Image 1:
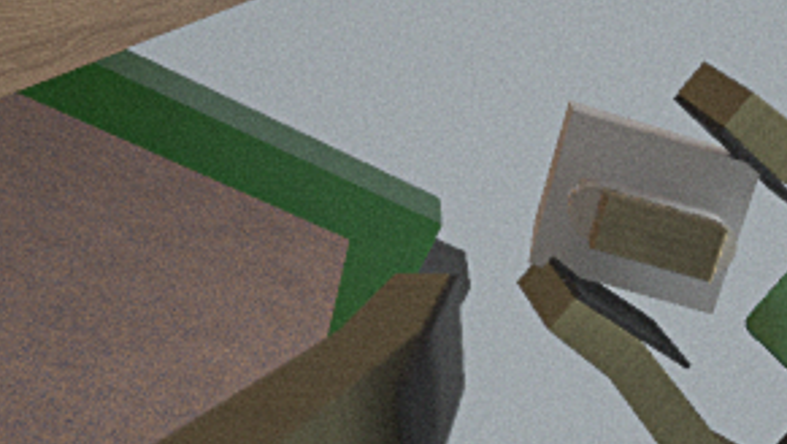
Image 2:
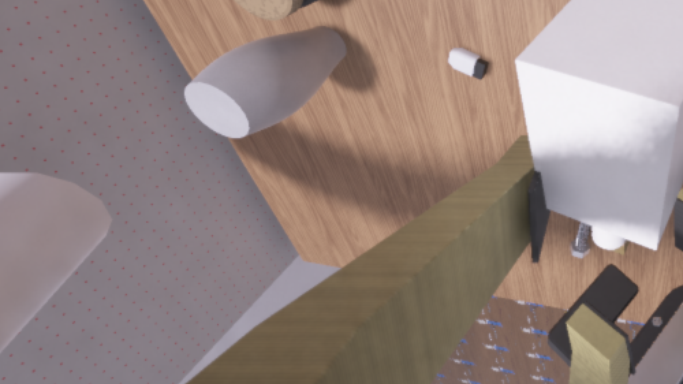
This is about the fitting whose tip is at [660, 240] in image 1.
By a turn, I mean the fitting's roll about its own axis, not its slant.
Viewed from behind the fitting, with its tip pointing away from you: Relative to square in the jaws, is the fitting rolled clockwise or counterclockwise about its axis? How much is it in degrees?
23.6 degrees clockwise
